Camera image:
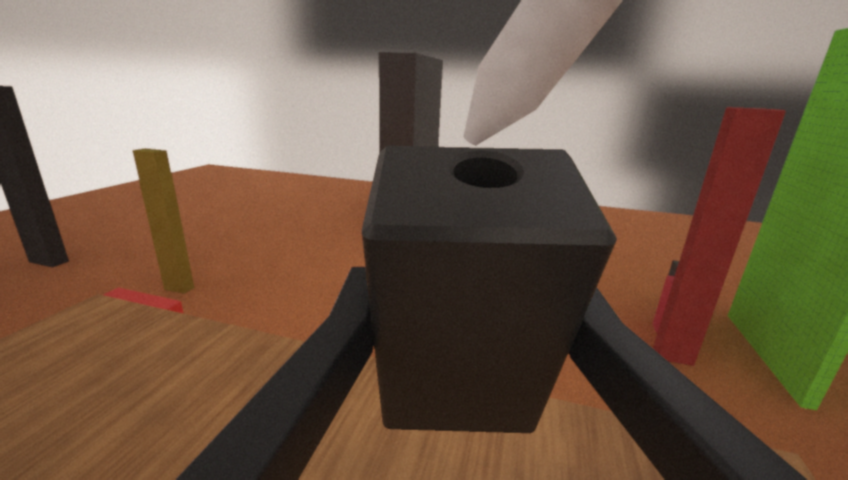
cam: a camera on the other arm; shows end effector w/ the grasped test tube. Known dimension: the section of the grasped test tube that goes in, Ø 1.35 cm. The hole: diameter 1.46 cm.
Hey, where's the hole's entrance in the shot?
[485, 168]
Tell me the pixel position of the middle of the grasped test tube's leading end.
[470, 140]
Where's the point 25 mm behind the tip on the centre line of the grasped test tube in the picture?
[555, 21]
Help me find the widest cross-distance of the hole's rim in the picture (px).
65 px
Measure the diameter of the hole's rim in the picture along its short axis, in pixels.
32 px
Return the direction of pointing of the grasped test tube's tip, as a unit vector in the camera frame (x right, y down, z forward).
[-0.51, 0.68, 0.53]
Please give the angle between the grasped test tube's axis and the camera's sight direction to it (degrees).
74°
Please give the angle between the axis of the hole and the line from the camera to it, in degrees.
61°
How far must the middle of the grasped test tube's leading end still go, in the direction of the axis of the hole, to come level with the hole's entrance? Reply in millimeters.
9 mm
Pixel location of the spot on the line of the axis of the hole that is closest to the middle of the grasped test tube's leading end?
[490, 130]
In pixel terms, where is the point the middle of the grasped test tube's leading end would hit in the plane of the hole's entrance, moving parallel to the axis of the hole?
[466, 179]
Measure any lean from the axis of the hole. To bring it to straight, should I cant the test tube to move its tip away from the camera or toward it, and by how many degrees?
Tip away from the camera, 7°
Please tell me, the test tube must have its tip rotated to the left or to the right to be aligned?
To the right.
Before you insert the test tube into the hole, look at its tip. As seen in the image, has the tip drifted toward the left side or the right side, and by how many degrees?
The left side, 30 degrees
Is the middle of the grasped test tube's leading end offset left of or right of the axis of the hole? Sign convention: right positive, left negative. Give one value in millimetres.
-4
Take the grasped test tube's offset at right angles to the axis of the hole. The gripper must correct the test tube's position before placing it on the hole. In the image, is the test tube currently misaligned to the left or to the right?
To the left
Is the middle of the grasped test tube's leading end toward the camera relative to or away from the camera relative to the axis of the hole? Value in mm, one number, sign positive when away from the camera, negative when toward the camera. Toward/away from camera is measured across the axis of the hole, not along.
-6
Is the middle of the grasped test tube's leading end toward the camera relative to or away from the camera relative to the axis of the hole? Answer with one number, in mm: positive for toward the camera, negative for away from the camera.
6
